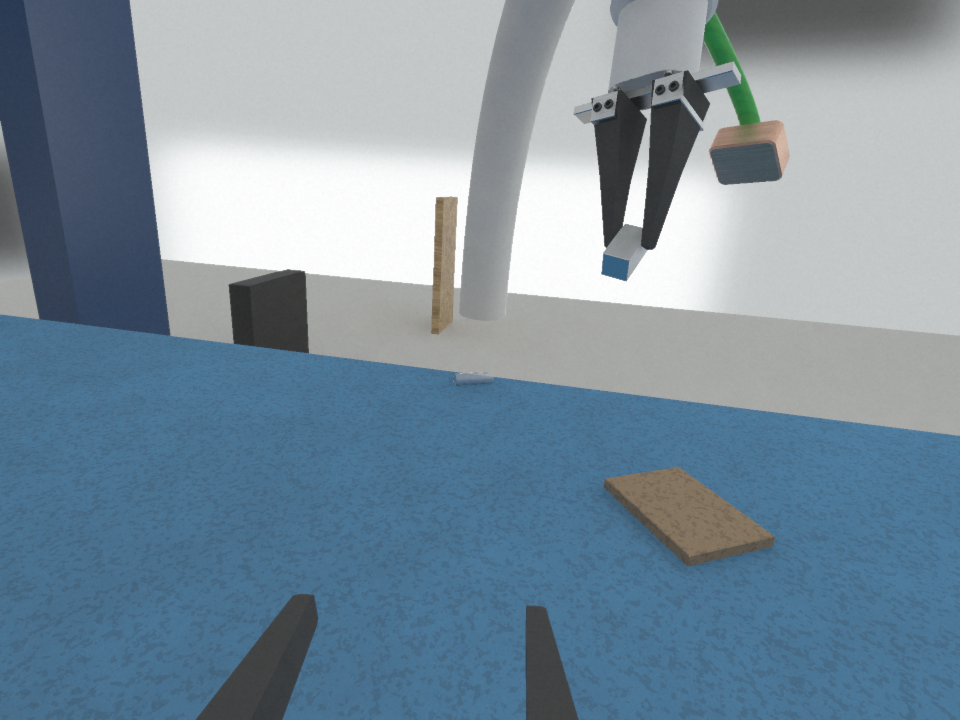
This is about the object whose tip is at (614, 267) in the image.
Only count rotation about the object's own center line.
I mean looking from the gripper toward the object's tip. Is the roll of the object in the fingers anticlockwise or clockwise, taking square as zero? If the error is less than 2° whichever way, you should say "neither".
anticlockwise
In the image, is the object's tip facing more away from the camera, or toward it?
toward
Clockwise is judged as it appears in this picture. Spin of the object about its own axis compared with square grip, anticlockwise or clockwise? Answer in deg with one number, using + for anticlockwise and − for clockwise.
-22
